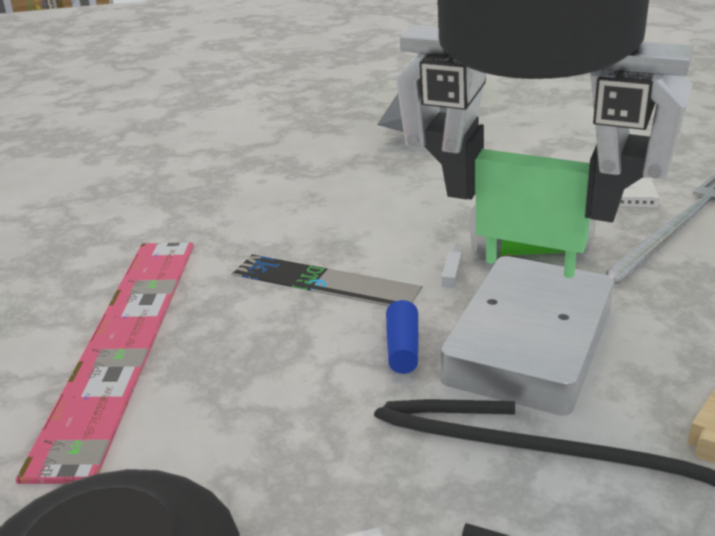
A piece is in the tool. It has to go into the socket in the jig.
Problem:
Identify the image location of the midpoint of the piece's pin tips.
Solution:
(529, 268)
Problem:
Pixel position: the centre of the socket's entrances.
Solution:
(527, 309)
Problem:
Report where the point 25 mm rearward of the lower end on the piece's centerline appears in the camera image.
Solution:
(531, 217)
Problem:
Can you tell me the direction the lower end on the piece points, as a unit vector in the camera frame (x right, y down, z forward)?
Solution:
[0.09, 0.79, 0.60]
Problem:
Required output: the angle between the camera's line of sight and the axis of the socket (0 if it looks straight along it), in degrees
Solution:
57.0
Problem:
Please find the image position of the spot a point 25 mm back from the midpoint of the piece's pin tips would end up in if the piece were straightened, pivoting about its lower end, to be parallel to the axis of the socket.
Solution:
(533, 213)
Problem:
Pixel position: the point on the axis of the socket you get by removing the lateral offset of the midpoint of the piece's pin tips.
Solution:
(532, 249)
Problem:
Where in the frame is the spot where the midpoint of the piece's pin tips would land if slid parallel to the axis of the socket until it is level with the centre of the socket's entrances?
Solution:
(524, 329)
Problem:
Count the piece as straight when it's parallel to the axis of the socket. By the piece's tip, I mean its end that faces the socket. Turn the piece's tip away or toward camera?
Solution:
toward
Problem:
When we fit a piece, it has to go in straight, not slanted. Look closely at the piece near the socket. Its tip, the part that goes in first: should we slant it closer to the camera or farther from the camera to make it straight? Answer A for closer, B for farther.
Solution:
A
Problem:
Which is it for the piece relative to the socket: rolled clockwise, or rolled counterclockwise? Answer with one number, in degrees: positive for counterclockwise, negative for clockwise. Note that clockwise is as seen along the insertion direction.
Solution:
0.5
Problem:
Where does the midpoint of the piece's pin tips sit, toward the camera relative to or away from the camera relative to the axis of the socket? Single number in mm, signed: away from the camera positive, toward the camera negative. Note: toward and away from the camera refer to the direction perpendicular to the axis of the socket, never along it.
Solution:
-16.0
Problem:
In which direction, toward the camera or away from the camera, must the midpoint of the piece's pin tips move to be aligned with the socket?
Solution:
away
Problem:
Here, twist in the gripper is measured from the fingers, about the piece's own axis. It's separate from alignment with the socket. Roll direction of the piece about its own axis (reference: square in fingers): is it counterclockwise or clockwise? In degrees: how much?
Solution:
0.0 degrees
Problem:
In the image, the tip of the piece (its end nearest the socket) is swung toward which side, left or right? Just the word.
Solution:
right
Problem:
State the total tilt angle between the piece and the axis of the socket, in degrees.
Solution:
7.5
